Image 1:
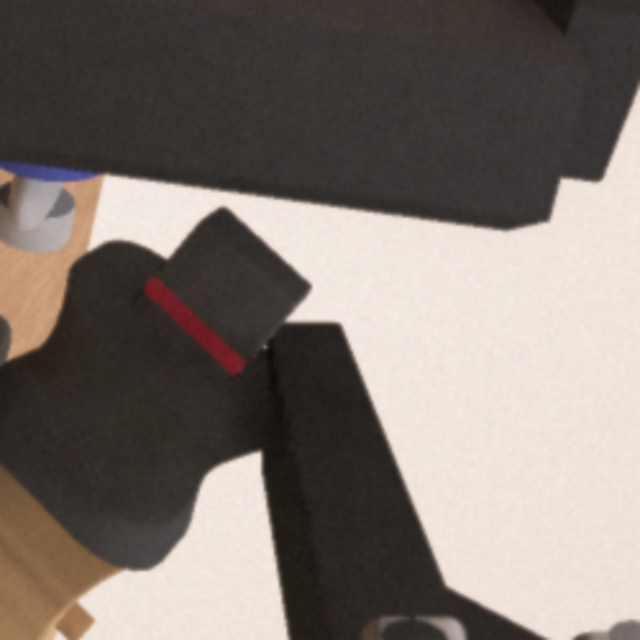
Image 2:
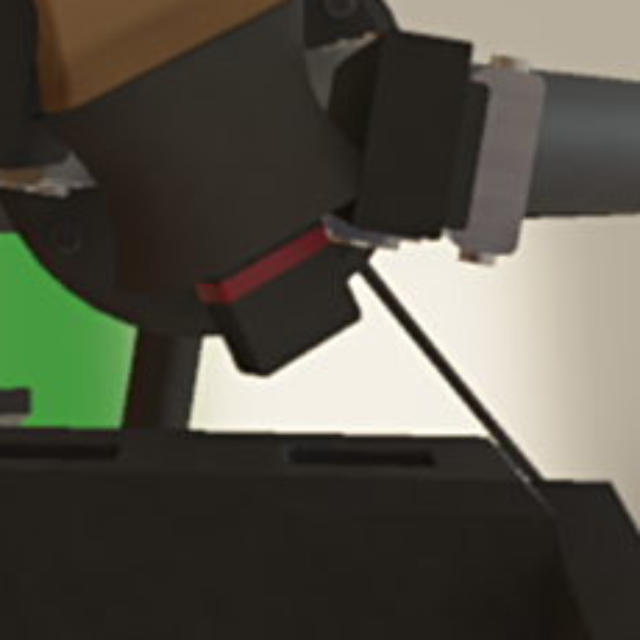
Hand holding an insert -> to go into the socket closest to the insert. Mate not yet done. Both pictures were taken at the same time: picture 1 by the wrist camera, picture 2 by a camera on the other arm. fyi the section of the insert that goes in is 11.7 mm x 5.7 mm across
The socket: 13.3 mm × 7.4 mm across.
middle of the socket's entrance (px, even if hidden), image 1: (337, 161)
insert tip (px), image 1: (259, 252)
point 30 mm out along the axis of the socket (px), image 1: (277, 445)
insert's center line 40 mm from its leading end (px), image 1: (24, 524)
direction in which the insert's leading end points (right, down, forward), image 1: [0.56, -0.74, -0.37]
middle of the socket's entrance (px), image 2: (360, 455)
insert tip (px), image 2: (302, 347)
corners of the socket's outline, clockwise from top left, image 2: (285, 445), (428, 448), (439, 466), (288, 463)
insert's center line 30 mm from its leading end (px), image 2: (162, 48)
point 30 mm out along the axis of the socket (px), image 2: (368, 125)
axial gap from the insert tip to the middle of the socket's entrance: 10 mm
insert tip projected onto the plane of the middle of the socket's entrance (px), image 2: (300, 453)
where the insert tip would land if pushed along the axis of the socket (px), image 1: (278, 155)
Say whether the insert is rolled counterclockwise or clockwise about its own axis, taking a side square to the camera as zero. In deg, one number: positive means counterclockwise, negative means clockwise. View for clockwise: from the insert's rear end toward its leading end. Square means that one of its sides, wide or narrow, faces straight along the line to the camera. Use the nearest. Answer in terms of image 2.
23
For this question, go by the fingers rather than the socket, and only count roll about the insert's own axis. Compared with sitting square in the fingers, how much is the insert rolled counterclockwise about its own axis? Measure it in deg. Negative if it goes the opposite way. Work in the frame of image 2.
29
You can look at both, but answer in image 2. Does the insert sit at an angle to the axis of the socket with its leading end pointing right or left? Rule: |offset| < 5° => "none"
right
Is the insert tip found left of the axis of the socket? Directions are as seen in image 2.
yes
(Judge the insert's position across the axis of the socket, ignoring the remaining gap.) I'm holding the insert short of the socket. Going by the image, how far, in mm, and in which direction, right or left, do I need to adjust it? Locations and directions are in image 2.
5 mm, right
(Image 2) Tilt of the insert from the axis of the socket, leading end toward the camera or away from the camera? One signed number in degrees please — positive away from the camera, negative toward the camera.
9
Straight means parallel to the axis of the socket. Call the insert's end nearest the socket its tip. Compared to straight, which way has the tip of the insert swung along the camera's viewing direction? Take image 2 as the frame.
Away from the camera
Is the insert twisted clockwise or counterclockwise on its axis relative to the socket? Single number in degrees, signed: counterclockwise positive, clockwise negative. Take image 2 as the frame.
26
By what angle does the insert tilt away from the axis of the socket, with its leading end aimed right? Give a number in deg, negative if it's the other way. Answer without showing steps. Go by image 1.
27
